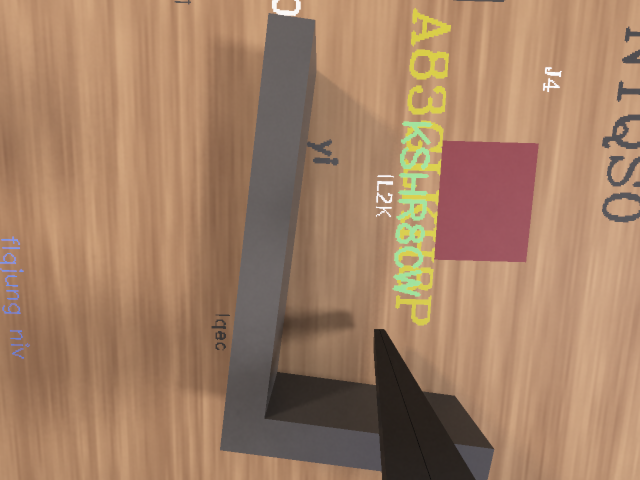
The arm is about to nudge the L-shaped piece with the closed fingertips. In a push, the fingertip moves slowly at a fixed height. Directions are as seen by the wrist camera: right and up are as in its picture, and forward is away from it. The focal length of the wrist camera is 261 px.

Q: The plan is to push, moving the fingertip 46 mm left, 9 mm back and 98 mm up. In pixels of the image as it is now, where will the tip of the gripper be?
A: (270, 104)

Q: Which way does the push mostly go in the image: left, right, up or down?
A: up

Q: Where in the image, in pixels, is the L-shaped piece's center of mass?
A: (308, 312)

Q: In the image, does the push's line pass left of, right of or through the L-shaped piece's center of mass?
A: Right of it

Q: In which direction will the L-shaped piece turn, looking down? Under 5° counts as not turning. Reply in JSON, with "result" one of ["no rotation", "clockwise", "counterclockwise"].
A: {"result": "counterclockwise"}

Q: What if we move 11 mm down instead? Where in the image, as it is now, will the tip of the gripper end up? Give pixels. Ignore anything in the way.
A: (378, 361)

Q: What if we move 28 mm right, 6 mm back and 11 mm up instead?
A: (448, 314)

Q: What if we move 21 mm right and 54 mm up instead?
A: (425, 213)
